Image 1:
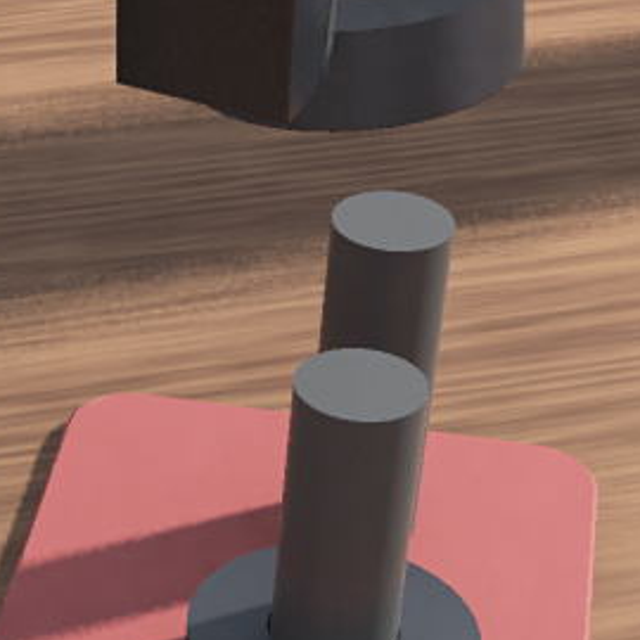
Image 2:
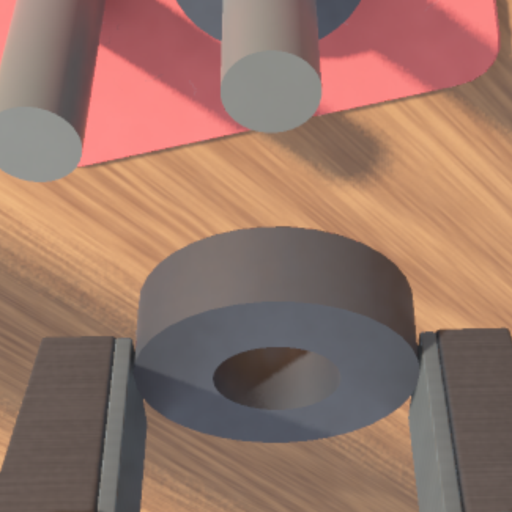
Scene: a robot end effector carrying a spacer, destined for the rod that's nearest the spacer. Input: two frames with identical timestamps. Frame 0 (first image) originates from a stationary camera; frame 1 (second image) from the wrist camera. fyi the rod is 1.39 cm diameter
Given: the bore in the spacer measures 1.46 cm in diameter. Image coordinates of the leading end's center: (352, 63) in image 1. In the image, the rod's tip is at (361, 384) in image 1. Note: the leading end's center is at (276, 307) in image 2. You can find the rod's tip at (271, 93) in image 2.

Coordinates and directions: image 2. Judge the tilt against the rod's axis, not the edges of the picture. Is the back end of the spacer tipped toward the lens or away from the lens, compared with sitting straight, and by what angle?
Away from the lens, 8°

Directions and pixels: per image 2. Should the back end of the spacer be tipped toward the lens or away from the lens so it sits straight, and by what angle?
Toward the lens, 8°

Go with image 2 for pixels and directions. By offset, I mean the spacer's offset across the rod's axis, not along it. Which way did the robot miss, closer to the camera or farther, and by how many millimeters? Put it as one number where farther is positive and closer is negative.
+4.4 mm

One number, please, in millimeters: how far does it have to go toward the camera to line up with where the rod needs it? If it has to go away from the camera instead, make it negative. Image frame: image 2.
+4.4 mm

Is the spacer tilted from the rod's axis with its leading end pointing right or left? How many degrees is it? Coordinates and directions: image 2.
1 degree right
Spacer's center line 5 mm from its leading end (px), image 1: (350, 14)
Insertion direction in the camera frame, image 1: [0.00, 0.81, 0.59]
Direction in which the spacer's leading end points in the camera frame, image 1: [0.12, 0.84, 0.52]
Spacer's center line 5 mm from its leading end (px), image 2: (276, 343)
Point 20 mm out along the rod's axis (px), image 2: (273, 192)
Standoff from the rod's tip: 35.3 mm
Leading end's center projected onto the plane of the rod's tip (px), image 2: (272, 118)
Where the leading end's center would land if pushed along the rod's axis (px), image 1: (320, 374)

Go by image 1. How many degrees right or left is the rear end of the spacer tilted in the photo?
7° left.

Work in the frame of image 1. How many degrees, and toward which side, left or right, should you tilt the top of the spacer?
7 degrees, right
